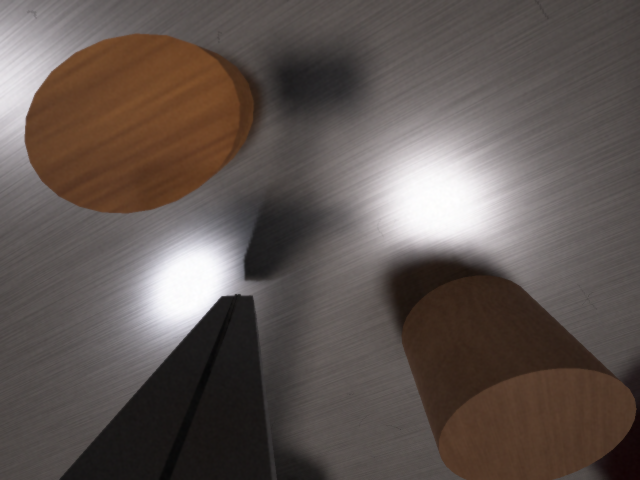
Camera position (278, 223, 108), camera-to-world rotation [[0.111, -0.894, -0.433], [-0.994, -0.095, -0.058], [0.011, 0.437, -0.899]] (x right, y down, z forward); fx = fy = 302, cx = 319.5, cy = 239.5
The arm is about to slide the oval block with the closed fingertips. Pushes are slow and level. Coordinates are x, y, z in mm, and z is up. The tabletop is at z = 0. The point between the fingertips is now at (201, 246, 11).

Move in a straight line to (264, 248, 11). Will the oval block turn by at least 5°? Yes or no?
Yes
